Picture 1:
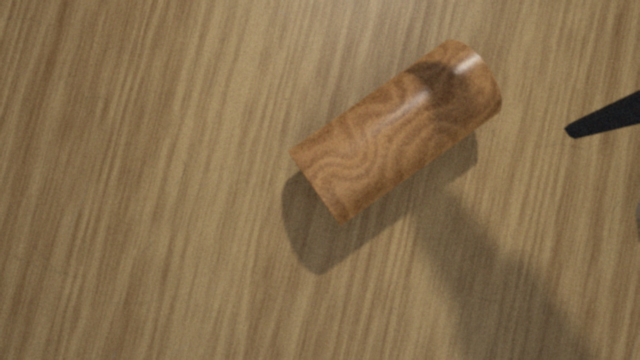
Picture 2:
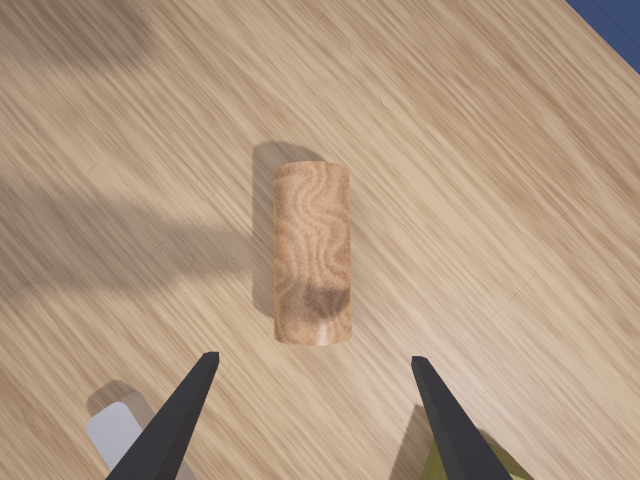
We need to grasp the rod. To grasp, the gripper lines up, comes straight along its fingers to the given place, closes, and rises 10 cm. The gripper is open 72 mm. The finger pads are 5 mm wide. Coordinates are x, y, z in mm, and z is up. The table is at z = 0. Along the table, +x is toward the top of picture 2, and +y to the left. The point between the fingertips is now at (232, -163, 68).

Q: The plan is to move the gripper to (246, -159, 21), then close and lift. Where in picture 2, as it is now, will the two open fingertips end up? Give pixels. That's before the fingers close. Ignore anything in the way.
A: (239, 300) and (376, 303)

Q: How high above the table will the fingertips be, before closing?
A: 21 mm

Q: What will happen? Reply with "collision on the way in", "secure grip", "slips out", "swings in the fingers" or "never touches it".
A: secure grip

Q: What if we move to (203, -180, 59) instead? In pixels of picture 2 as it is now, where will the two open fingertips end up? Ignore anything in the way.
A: (265, 424) and (447, 428)

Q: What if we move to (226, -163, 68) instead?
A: (218, 372) and (411, 376)

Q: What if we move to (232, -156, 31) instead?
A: (226, 333) and (373, 336)

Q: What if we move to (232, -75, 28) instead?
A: (67, 332) and (212, 335)

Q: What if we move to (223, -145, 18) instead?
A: (213, 344) and (349, 347)

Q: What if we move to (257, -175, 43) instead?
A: (263, 284) and (420, 287)
